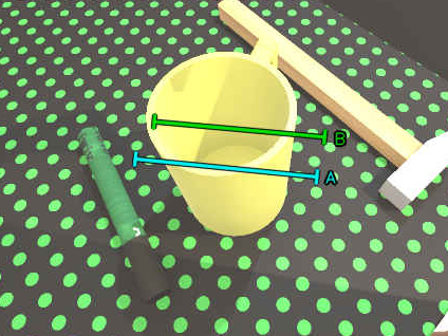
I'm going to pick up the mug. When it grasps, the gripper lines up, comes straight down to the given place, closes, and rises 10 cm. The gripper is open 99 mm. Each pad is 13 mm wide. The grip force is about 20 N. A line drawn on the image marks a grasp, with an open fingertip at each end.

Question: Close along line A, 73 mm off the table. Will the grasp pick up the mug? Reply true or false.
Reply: true
